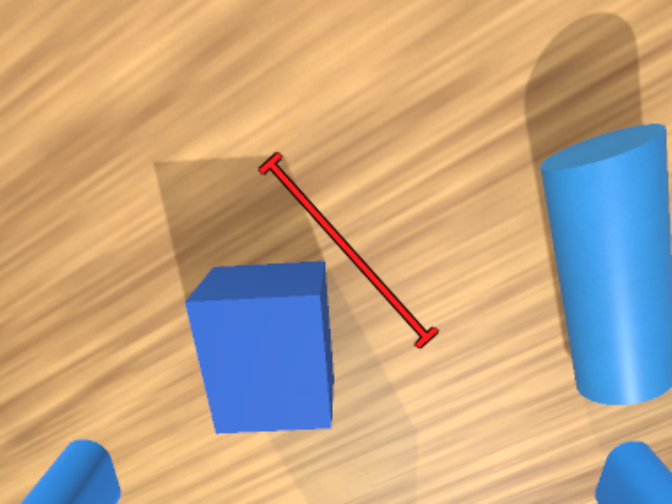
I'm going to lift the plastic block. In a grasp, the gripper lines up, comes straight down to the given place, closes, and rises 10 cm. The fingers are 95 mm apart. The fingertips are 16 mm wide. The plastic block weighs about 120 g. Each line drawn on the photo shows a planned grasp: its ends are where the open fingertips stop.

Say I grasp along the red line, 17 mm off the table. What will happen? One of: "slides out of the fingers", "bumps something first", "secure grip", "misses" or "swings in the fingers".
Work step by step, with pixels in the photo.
Open fingertips: (270, 163) and (426, 337)
Way in: clear.
Between the pads: nothing. They close 5 mm to the side of it.
Answer: misses
